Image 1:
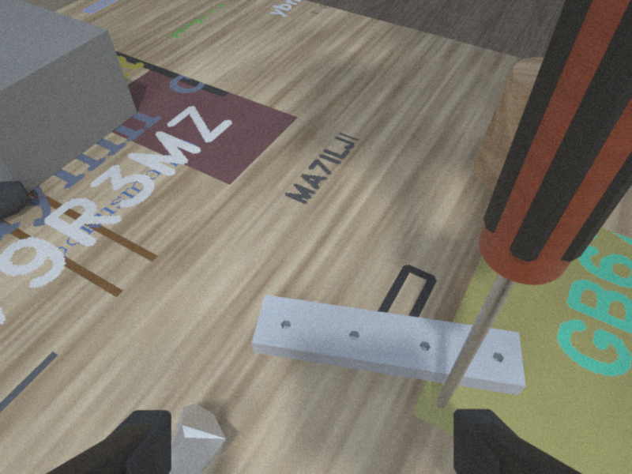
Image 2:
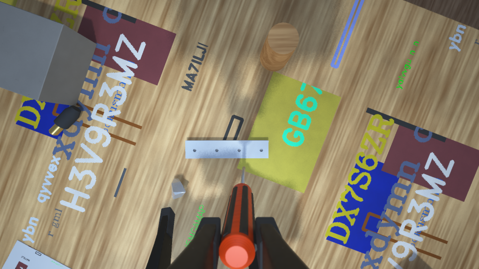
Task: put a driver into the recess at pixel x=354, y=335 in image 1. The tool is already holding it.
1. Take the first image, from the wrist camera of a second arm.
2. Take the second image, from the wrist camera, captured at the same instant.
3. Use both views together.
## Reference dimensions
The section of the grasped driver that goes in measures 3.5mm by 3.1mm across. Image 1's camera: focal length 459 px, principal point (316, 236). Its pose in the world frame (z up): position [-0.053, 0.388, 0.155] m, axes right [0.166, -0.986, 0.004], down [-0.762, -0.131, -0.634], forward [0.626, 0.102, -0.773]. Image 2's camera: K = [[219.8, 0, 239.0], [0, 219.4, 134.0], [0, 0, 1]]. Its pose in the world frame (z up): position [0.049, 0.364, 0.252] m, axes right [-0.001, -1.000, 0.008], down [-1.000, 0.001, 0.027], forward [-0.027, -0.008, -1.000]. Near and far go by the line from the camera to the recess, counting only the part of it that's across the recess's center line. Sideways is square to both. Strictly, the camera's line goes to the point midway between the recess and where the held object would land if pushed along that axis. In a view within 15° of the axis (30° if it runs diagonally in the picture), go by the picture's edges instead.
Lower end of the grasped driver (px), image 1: (441, 403)
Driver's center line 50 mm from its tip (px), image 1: (477, 335)
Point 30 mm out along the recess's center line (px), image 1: (361, 288)
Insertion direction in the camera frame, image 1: [0.00, 0.63, 0.77]
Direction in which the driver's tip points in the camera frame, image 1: [0.05, 0.61, 0.79]
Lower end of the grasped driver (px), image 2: (243, 167)
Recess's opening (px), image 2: (216, 150)
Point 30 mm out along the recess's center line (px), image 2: (213, 153)
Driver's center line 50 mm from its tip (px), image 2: (242, 180)
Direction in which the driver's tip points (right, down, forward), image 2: [0.04, -0.07, 1.00]
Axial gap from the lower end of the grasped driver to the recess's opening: 0.2 mm
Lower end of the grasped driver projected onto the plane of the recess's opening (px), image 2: (243, 167)
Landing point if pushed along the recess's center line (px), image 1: (440, 404)
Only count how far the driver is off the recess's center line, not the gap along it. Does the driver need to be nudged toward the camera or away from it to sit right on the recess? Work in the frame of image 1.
Away from it
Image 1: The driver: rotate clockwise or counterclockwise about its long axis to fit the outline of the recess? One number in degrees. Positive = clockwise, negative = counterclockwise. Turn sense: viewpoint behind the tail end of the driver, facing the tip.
0
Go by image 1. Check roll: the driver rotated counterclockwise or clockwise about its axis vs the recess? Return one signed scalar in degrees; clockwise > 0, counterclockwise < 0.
0
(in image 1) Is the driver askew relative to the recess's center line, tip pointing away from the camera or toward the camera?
Away
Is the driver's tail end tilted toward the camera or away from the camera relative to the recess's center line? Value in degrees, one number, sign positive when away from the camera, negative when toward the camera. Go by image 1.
-3
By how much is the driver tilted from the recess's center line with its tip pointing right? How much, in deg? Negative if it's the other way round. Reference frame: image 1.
2
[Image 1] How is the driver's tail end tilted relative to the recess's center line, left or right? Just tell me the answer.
Left
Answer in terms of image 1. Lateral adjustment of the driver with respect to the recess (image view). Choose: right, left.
Left
